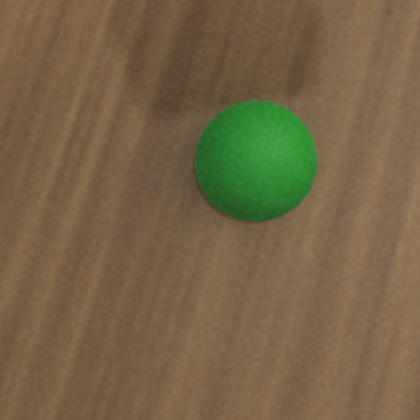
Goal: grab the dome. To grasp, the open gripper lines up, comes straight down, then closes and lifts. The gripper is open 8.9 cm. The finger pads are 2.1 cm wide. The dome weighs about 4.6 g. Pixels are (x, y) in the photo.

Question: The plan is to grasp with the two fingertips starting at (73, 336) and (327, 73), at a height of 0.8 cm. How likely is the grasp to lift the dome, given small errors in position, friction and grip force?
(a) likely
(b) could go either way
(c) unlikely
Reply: b
